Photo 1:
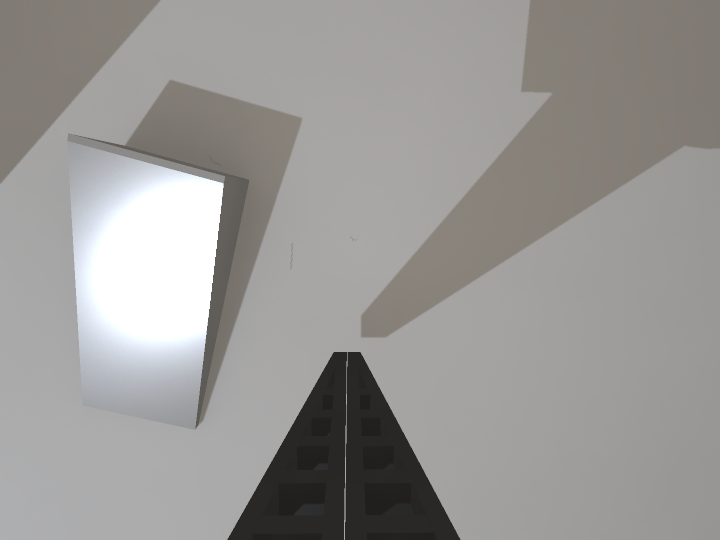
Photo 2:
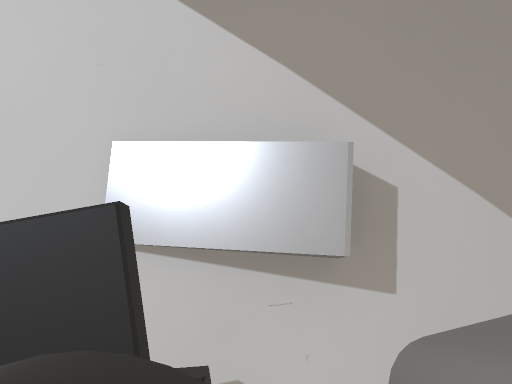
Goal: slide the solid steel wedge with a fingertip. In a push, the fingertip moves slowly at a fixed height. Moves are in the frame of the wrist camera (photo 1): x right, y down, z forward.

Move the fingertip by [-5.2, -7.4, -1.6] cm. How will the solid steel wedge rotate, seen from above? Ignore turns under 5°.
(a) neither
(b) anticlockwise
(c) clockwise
b

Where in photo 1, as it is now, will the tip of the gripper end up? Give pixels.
[173, 133]
